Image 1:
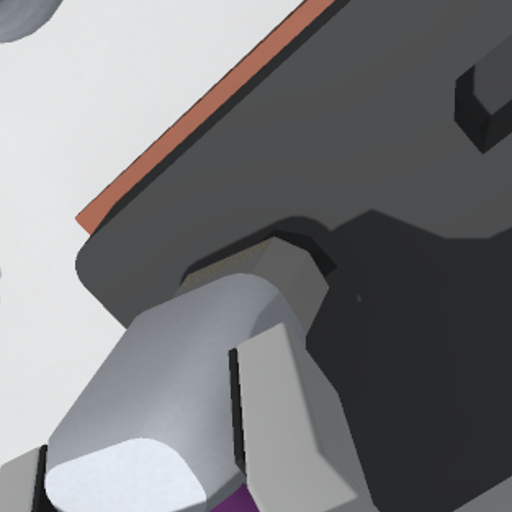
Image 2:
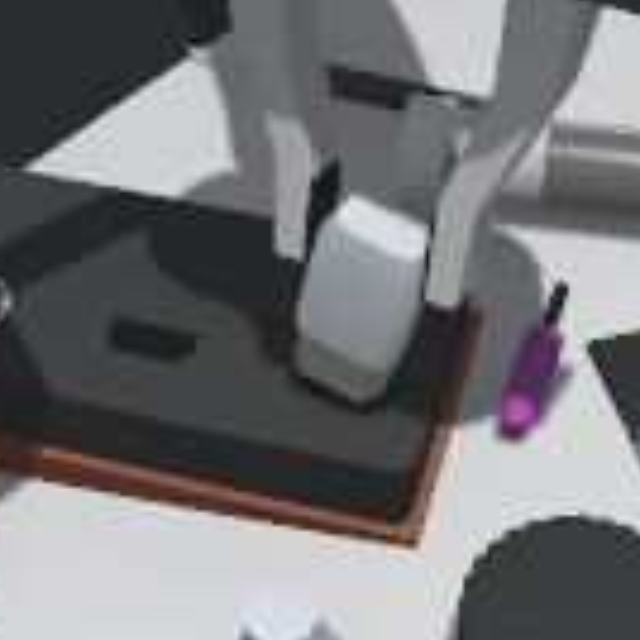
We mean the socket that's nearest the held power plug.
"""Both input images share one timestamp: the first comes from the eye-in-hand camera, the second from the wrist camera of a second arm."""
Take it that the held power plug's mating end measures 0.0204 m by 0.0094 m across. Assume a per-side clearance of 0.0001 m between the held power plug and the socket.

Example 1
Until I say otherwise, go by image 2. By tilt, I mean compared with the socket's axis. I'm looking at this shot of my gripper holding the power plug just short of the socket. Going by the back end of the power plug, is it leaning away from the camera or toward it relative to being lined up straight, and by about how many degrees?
Toward the camera, 3°
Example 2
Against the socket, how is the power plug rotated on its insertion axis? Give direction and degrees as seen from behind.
Clockwise 12°
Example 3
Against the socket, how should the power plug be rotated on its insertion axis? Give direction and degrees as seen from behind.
Anticlockwise 12°
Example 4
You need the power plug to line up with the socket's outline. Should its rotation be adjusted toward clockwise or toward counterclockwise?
It should be adjusted toward counterclockwise.
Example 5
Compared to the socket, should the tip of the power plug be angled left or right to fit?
Right.
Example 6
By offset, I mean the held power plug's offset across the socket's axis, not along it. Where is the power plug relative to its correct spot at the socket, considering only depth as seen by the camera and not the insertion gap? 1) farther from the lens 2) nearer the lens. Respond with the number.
2
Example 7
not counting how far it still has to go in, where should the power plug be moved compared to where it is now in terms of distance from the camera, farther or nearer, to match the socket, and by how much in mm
farther, 2.0 mm
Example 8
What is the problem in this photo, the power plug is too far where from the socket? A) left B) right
A
